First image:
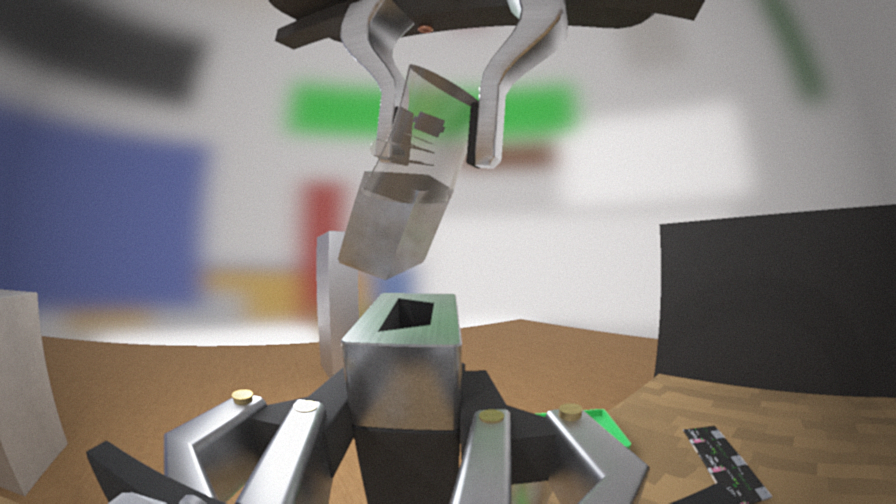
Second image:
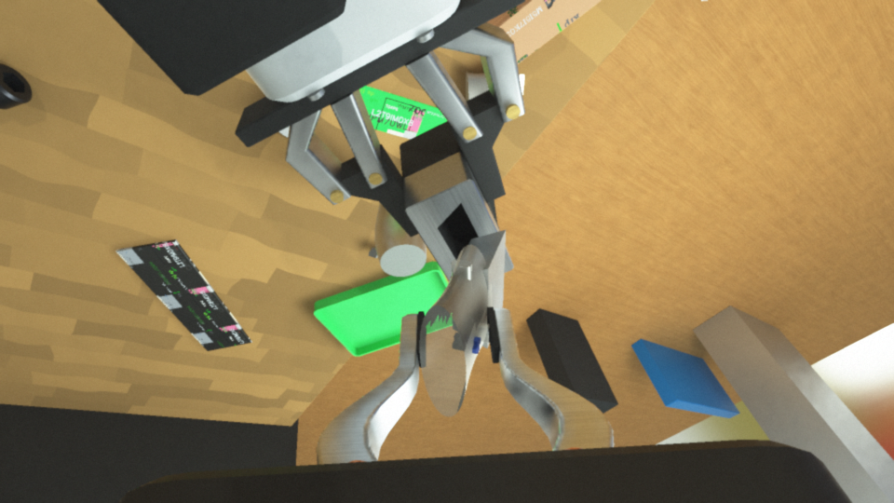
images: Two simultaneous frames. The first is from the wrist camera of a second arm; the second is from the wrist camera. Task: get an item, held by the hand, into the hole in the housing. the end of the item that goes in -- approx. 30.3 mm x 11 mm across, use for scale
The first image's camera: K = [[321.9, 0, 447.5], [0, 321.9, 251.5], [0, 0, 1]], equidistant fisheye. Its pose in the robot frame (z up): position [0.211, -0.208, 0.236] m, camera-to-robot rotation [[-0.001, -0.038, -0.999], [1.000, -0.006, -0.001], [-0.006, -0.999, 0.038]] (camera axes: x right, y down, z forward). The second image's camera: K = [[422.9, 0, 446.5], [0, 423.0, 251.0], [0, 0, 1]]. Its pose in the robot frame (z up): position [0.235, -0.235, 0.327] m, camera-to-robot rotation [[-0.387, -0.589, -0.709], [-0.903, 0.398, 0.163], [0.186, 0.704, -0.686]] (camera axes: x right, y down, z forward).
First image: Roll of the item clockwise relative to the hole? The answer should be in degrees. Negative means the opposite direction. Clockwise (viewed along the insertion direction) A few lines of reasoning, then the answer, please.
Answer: Across its leading end, its midline runs from (374, 251) to (405, 270)
Matched to the hole, that would run from (371, 253) to (408, 268)
So it's rolled about 21° clockwise
=> 21
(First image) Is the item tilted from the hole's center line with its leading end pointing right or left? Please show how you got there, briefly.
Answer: Leading end at (389, 261)
30 mm back along its center line: (431, 152)
If it were straight, that would be at (389, 147)
The difference has a component of 40.3 px right
At about 4.01 px/mm, that's 40.3 / 4.01 = 10.0 mm
Its rear end leans asin(10.0 / 30) = 19° that way, so its leading end points left
=> left
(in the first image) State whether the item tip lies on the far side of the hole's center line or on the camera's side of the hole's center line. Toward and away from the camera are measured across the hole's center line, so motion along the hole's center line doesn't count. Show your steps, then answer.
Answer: The first image: leading end at (389, 261), hole at (410, 312)
The second image: leading end at (488, 264), hole at (463, 241)
Let g be the gap along the axis, d the offset away from the first image's camera, and s the offset to the right in the first image
s ≈ -5.2 mm
In the first image it looks 13.5 mm out along the axis: 0.96 g + 0.29 d + 0.01 s = 13.5
In the second image it looks 9.5 mm out along the axis: 0.62 g + 0.74 d + 0.27 s = 9.5
Solving: g = 12.9 mm, d = 3.9 mm
=> far side
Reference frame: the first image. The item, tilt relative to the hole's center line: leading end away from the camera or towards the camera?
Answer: away
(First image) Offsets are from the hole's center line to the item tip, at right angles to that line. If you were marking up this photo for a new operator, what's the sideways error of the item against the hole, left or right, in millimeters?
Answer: Left, 5.2 mm
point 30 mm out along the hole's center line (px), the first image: (409, 194)
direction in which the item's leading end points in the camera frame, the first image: [-0.38, 0.86, 0.33]
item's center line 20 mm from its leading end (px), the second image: (471, 302)
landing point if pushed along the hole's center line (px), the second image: (481, 241)
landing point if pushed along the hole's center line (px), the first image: (391, 308)
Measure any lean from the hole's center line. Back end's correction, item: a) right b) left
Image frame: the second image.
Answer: a
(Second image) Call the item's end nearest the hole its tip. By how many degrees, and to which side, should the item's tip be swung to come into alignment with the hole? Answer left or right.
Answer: 24 degrees, left
